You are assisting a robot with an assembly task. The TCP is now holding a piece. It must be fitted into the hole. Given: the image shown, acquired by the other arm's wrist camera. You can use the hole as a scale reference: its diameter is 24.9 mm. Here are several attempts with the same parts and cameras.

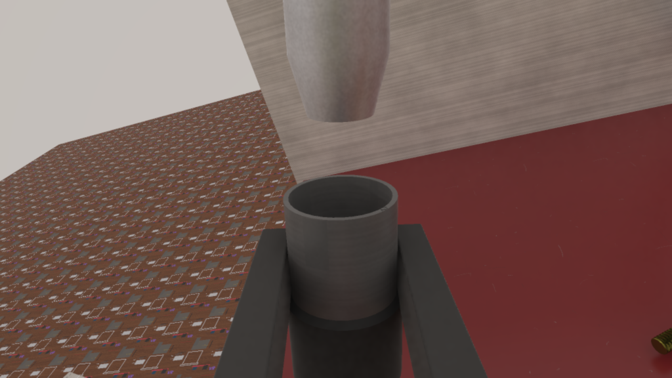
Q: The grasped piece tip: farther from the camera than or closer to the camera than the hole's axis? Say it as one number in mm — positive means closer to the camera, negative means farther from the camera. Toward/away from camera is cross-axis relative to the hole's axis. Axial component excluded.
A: -11.7

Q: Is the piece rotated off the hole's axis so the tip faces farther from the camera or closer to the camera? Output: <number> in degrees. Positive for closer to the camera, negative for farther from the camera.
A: 0
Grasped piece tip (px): (340, 113)
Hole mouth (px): (340, 194)

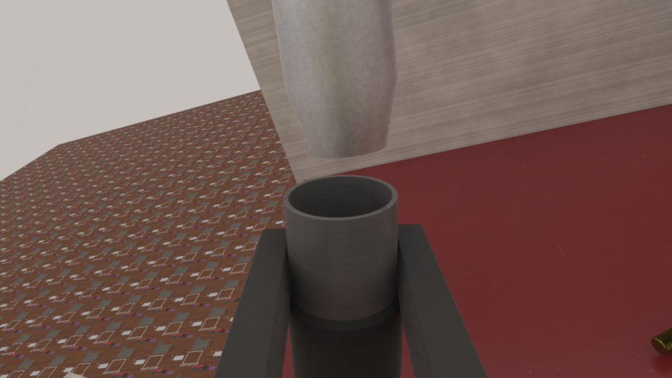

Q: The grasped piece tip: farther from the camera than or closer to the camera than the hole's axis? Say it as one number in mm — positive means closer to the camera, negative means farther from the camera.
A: +3.2

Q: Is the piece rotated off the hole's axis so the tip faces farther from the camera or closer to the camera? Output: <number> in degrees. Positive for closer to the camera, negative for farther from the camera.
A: +6
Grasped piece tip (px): (349, 148)
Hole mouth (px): (340, 194)

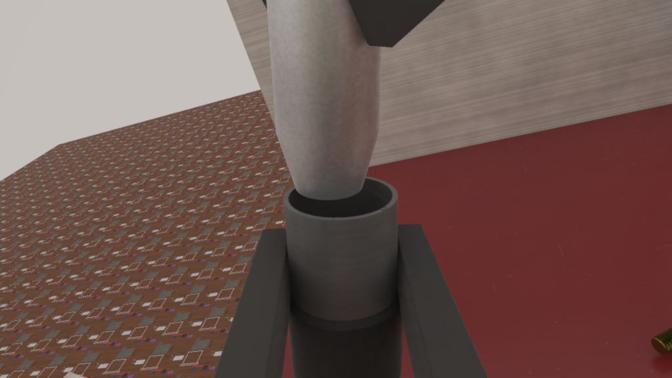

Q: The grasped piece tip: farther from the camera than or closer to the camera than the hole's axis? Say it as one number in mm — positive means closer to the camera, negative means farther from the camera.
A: -5.1

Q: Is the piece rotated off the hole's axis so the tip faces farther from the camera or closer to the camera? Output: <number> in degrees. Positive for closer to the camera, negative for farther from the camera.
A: -2
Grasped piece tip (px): (329, 185)
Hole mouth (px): (340, 194)

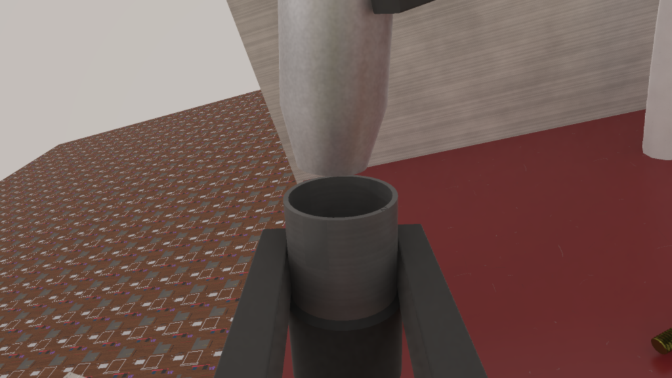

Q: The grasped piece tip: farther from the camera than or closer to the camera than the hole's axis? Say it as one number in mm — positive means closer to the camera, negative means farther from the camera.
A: -2.0

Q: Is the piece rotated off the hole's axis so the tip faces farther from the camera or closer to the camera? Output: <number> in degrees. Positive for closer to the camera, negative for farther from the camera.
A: +1
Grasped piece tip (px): (332, 164)
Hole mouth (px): (340, 194)

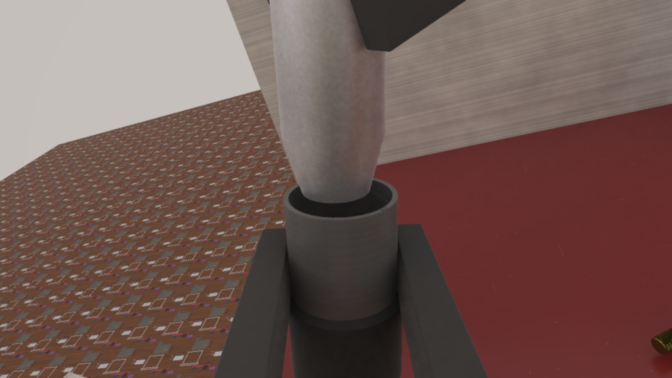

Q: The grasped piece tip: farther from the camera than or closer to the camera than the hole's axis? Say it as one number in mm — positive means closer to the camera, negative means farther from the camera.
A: -3.3

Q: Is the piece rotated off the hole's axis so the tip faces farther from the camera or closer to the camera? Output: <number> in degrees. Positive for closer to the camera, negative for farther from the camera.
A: 0
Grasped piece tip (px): (335, 189)
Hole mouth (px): (340, 194)

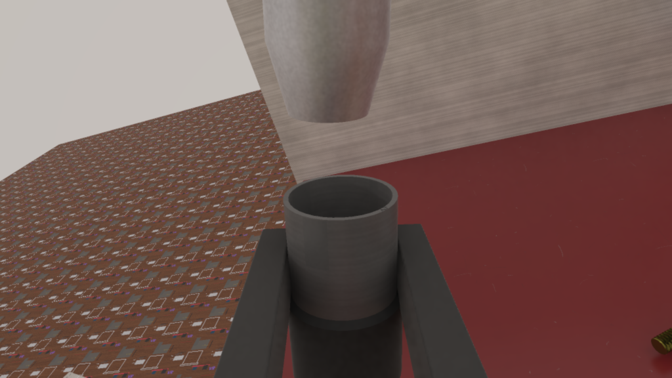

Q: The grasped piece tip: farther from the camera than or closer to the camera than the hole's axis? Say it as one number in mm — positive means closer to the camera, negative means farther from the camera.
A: +7.1

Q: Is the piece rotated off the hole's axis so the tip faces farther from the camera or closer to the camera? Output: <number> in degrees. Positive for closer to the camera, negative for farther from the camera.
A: -1
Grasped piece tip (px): (328, 112)
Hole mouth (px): (340, 194)

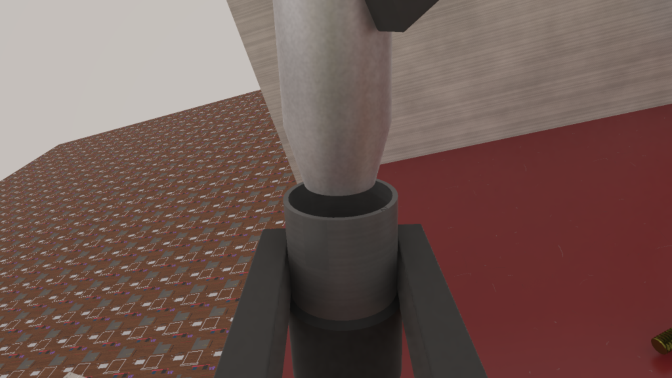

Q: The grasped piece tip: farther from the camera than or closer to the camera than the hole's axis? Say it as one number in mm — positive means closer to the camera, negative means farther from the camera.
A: 0.0

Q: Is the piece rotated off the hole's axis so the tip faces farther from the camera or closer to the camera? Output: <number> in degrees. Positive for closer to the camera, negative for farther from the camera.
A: 0
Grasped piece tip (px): (339, 182)
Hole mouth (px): (340, 194)

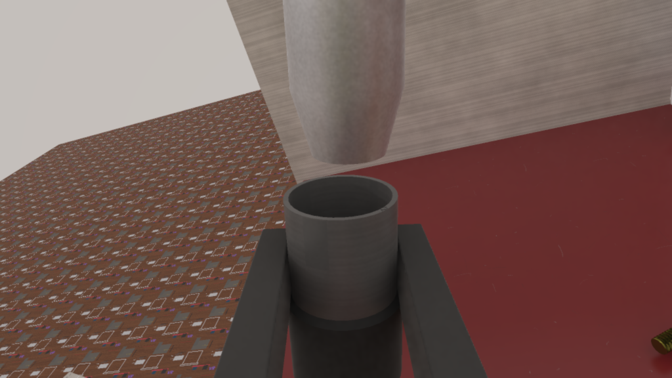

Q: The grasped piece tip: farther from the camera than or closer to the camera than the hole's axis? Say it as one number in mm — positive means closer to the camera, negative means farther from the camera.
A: +3.0

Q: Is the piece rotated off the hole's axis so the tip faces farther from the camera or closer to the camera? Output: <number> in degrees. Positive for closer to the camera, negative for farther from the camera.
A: 0
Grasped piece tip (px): (348, 152)
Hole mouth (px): (340, 194)
